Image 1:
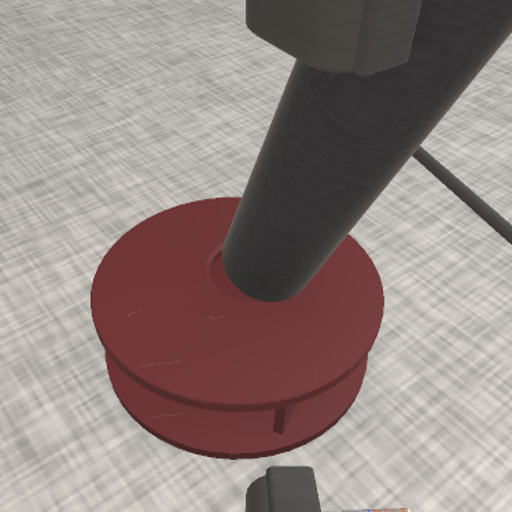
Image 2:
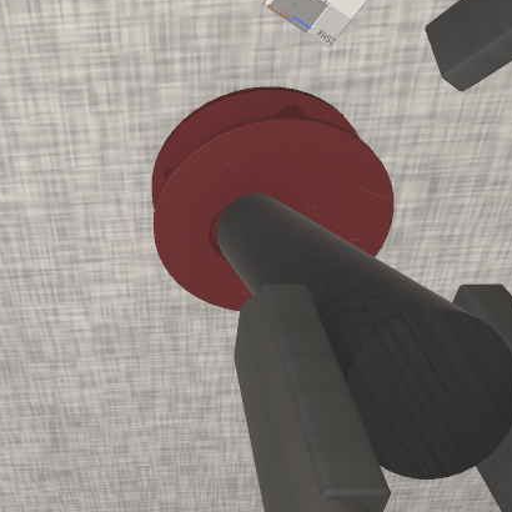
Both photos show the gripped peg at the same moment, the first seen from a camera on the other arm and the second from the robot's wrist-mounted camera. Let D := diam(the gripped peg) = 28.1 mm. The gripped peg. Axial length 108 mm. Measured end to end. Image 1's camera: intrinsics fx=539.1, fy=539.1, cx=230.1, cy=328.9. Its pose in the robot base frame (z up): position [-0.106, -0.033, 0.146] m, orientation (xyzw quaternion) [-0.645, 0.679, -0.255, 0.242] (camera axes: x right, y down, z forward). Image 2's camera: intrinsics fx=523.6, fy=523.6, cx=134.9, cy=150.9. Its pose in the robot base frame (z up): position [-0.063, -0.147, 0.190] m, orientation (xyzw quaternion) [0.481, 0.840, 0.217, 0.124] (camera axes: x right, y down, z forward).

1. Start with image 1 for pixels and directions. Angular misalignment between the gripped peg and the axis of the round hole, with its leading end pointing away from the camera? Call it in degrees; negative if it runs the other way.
21
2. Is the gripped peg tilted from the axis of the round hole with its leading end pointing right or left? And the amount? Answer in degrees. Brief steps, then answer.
Leading end at (267,259)
50 mm back along its center line: (328,154)
If it were straight, that would be at (278,95)
The difference has a component of 50.7 px right
At about 4.49 px/mm, that's 50.7 / 4.49 = 11.3 mm
Its tail end leans asin(11.3 / 50) = 13° that way, so its leading end points left
Answer: 13° left
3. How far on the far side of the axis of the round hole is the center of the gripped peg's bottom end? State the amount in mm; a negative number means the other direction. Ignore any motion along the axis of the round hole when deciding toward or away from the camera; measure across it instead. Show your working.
Image 1: leading end at (267,259), round hole at (254,266)
Image 2: leading end at (255,232), round hole at (249,232)
Let g be the gap along the axis, d the offset away from image 1's camera, and s the offset to the right in image 1
s ≈ 4.0 mm
In image 1 it looks 2.5 mm out along the axis: 0.74 g + 0.67 d - 0.01 s = 2.5
In image 2 it looks 2.1 mm across the axis (right is positive): -0.84 d - 0.55 s = 2.1
Solving: g = 8.1 mm, d = -5.1 mm
Answer: -5.1
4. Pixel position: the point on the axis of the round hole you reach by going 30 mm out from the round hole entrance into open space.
(257,186)
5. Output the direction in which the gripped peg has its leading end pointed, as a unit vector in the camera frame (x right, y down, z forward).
[-0.20, 0.33, 0.92]
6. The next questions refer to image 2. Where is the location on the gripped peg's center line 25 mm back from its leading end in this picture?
(275,251)
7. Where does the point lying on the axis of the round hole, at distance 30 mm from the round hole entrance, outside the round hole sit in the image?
(266,289)
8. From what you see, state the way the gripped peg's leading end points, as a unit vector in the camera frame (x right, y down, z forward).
[-0.03, -0.08, 1.00]
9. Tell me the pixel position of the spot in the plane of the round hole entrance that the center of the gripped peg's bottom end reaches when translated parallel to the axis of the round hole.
(251,219)
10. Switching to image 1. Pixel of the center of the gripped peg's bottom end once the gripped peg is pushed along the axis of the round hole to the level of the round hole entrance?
(266,278)
